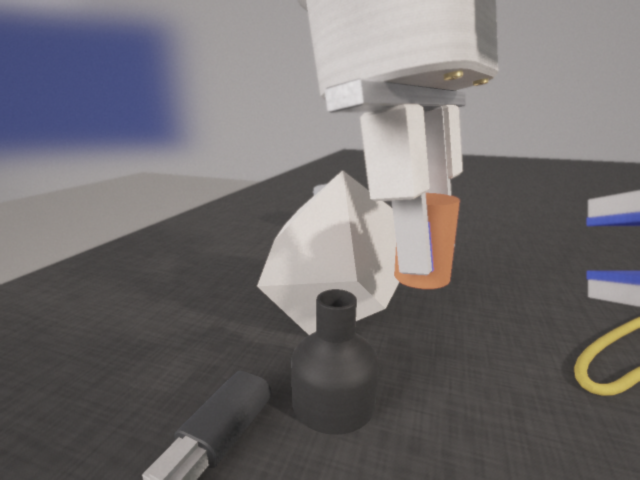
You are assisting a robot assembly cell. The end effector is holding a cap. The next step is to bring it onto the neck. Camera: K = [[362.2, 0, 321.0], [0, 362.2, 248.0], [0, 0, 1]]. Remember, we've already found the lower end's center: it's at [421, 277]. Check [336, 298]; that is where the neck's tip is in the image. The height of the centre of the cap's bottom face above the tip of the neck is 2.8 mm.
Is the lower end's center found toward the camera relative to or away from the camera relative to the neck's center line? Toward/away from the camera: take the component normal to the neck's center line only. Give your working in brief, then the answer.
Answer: Lower end at [421, 277], neck at [336, 298]
Gap along the axis ≈ 2.8 mm
Pushed straight on, it lands at [420, 283]
Its miss has a component of 22.7 px away from the camera
Scale that way ≈ 1.24 px/mm
Offset = 22.7 / 1.24 = 18.3 mm
Final answer: Away

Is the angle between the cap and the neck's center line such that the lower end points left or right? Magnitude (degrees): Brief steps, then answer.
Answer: Lower end at [421, 277]
30 mm back along its center line: [428, 201]
If it were straight, that would be at [430, 202]
The difference has a component of 2.3 px left
At about 2.86 px/mm, that's 2.3 / 2.86 = 0.8 mm
Its rear end leans asin(0.8 / 30) = 2° that way, so its lower end points right
Final answer: Right, 2°

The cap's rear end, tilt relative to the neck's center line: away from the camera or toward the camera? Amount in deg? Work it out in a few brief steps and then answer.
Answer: Lower end at [421, 277]
30 mm back along its center line: [428, 201]
If it were straight, that would be at [430, 202]
The difference has a component of 0.5 px away from the camera
At about 0.72 px/mm, that's 0.5 / 0.72 = 0.7 mm
Its rear end leans asin(0.7 / 30) = 1° that way, so its lower end points toward the camera
Final answer: Away, 1°

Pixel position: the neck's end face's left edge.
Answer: [316, 296]

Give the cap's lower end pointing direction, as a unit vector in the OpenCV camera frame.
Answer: [0.01, 0.94, 0.35]

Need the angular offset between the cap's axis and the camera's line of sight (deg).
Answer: 66°

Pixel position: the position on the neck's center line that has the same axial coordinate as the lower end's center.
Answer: [336, 291]
